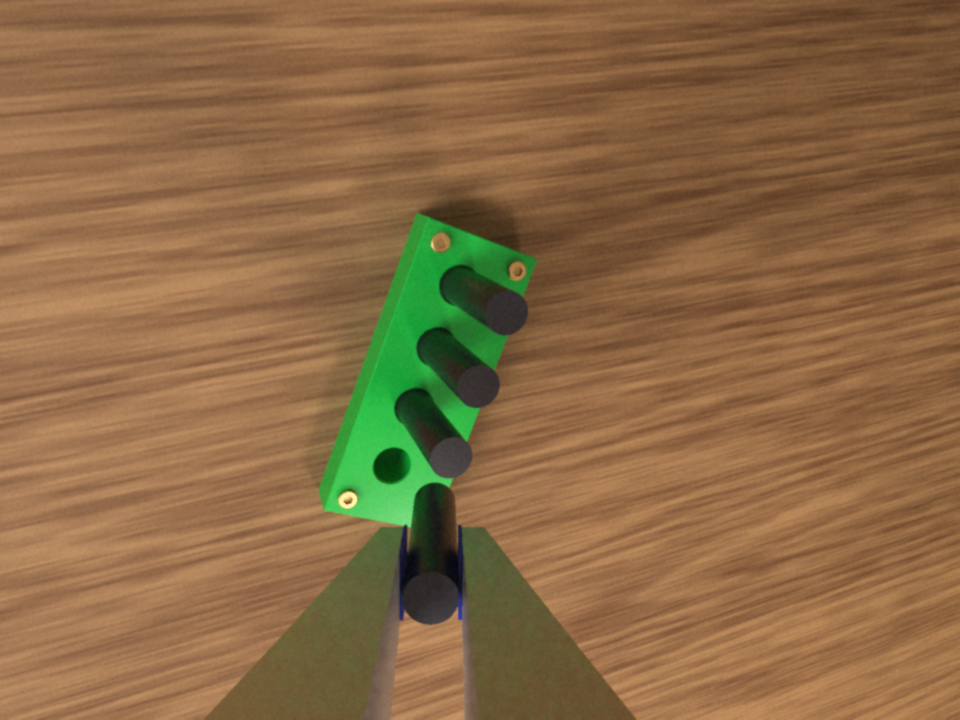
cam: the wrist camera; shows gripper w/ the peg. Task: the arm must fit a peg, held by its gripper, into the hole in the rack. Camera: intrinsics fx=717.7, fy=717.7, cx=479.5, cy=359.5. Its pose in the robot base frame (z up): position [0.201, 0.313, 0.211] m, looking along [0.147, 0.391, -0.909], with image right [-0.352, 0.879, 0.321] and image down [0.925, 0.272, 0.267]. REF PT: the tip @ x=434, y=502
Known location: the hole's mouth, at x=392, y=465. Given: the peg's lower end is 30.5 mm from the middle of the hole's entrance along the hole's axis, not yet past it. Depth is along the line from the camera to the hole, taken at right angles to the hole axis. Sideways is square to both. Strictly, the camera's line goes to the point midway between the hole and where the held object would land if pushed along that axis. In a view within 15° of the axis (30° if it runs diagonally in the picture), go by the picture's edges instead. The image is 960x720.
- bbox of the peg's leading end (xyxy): [413, 482, 455, 522]
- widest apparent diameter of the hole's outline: 38 px
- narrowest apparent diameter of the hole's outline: 34 px
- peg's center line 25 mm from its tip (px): x=433, y=541
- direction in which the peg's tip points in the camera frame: [-0.05, -0.17, 0.98]
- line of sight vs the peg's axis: 21°
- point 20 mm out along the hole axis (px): x=407, y=494
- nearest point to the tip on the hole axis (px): x=417, y=512

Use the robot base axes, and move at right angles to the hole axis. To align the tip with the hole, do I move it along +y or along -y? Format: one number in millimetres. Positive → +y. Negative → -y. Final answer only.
-3.7

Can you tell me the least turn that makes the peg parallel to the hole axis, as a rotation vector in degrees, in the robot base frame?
[-17, 0, 0]

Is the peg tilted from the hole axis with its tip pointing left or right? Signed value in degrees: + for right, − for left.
12

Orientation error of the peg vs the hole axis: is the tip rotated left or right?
right

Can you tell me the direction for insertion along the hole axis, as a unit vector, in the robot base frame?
[0.00, 0.00, -1.00]

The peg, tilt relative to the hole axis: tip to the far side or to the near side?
far side

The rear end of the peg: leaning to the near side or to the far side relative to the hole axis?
near side
